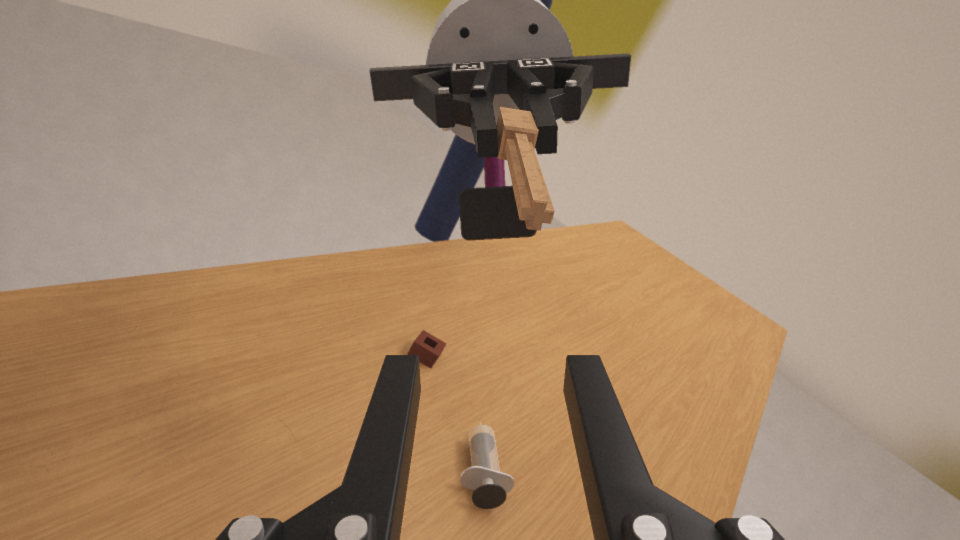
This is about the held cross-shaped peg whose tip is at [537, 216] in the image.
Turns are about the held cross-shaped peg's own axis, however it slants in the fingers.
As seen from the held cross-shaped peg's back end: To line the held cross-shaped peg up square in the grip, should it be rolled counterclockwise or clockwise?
clockwise

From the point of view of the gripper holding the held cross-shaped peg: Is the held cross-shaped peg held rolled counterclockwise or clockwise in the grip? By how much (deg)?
counterclockwise, 11.6°

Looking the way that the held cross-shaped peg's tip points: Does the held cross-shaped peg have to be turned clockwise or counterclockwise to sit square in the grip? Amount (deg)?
clockwise, 11.6°
